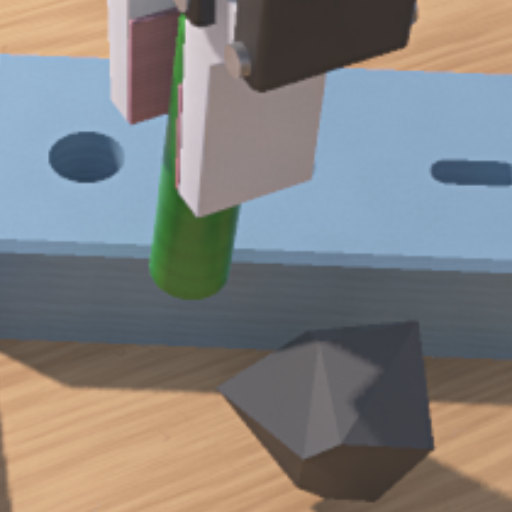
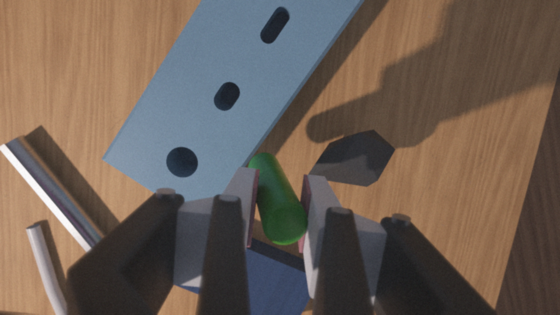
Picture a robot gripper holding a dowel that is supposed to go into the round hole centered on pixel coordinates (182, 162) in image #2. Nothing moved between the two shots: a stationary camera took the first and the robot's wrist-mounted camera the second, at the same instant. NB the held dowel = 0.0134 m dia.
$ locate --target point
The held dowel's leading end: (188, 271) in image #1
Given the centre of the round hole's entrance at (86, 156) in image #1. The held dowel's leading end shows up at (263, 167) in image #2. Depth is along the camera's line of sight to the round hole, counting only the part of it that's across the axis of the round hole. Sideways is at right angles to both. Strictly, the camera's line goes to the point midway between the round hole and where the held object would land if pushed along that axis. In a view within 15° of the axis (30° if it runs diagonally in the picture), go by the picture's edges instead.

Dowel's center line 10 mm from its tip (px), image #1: (194, 234)
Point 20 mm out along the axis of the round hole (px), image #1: (85, 69)
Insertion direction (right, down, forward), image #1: [-0.03, 0.69, 0.73]
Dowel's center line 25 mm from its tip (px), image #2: (271, 186)
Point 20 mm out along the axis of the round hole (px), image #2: (170, 175)
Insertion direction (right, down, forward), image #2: [0.00, -0.24, 0.97]
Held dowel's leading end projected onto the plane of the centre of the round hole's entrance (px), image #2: (263, 166)
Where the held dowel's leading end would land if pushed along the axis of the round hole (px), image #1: (188, 279)
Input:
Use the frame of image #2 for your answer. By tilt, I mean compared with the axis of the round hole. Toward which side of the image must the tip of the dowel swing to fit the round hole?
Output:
Right
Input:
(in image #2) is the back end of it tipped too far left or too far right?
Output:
right
